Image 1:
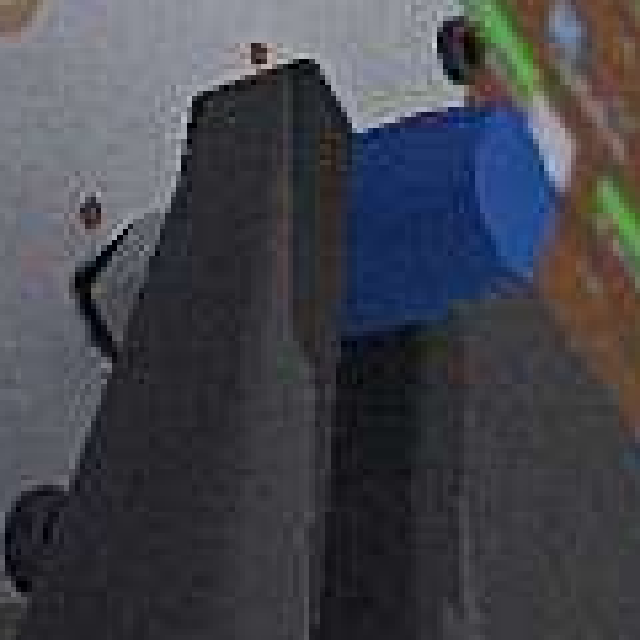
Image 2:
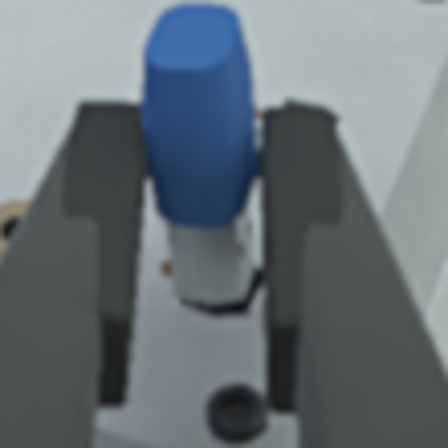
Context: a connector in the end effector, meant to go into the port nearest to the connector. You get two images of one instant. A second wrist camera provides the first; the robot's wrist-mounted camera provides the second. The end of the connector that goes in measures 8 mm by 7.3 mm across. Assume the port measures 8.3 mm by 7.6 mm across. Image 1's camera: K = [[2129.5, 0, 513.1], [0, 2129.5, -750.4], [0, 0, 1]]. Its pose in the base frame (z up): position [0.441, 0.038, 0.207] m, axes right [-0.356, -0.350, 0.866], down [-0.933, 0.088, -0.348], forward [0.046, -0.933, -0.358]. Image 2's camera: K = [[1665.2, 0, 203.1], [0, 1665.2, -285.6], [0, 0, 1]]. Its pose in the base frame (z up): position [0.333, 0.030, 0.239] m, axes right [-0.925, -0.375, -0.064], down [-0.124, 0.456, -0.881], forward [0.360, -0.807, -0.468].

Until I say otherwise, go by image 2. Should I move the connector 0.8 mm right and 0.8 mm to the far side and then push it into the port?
No. Tilt the connector's back end 4° to the near side, pivoting on its tip. Twist it 8° clockwise, as seen from its back end. Then make that move, and guide it straight in.
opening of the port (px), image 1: [121, 301]
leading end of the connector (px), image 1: [133, 299]
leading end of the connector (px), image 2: [217, 277]
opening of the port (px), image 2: [225, 284]
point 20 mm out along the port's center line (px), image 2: [214, 143]
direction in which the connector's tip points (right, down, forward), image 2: [0.08, 0.91, 0.40]
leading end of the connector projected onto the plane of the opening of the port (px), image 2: [218, 290]
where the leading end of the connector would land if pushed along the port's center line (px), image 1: [111, 304]
